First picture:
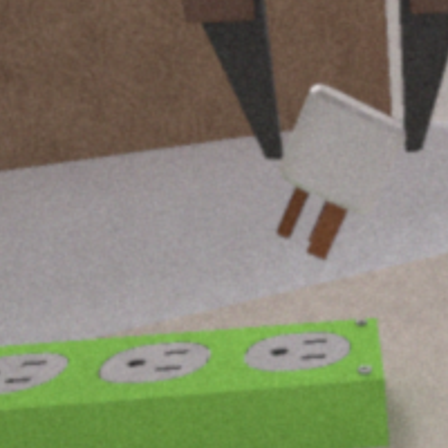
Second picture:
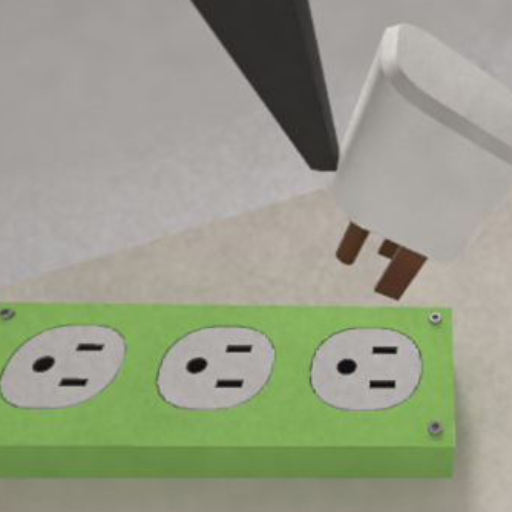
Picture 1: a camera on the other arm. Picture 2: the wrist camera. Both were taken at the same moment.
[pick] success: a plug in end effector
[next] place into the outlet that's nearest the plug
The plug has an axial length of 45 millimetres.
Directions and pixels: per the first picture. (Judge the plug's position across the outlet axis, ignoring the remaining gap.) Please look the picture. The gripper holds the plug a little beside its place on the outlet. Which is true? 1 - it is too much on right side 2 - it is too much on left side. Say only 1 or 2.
1
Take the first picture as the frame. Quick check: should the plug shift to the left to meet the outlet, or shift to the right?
It should shift to the left.
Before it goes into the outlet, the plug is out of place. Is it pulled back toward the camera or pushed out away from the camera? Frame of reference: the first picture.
Pushed out
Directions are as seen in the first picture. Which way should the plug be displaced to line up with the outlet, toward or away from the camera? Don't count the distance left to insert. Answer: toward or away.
toward
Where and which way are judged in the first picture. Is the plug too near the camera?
No
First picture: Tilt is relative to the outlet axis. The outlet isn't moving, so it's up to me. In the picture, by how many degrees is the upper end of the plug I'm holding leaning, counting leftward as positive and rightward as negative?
-28°
